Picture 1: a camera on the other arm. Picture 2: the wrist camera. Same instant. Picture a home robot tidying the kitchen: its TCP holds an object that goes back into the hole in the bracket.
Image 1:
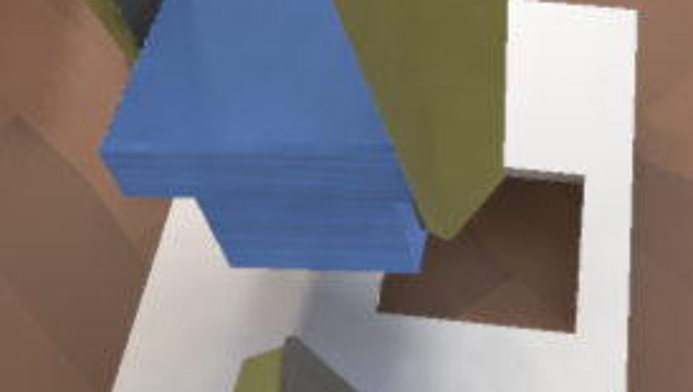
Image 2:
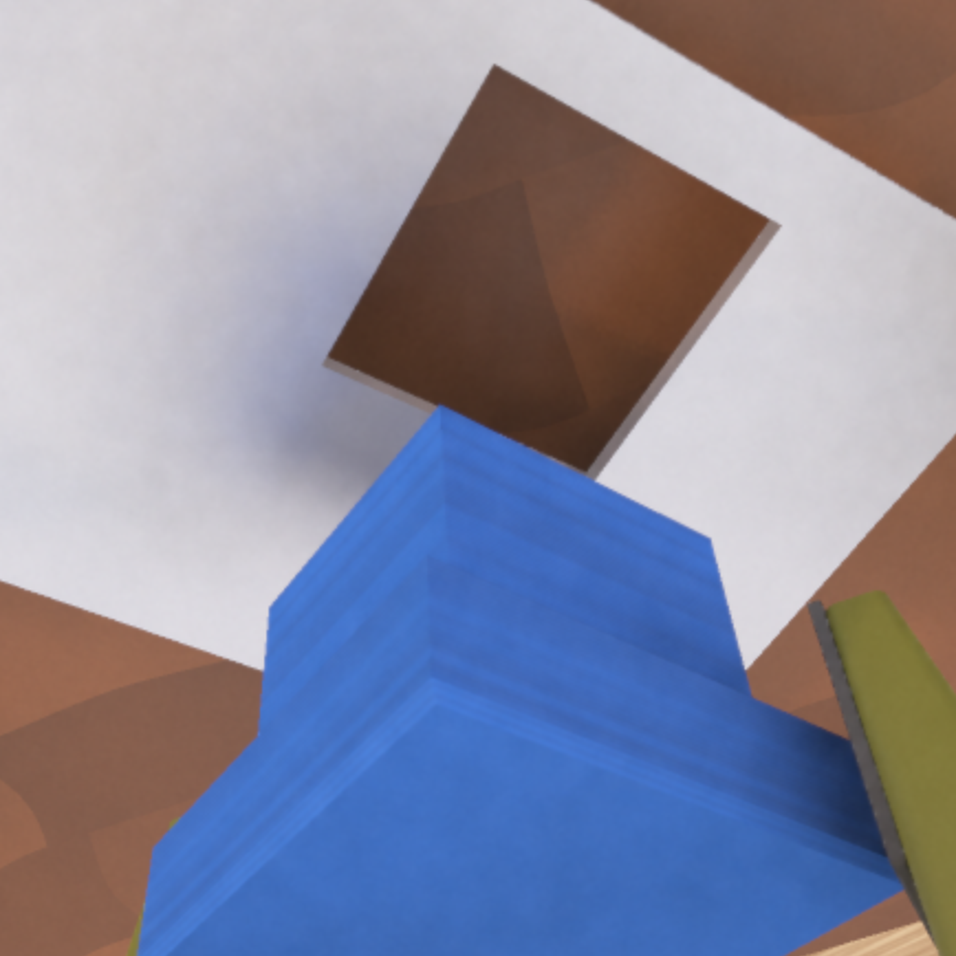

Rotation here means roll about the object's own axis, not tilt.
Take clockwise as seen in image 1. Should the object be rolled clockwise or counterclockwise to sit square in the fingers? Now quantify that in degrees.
Clockwise, 28.7°

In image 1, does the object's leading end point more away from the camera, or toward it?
Away

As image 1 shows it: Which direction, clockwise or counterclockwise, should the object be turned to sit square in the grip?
Clockwise

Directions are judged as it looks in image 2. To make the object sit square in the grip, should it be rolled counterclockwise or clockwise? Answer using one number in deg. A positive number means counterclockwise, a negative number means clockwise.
-28.7

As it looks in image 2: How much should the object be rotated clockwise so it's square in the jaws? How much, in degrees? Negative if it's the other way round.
28.7
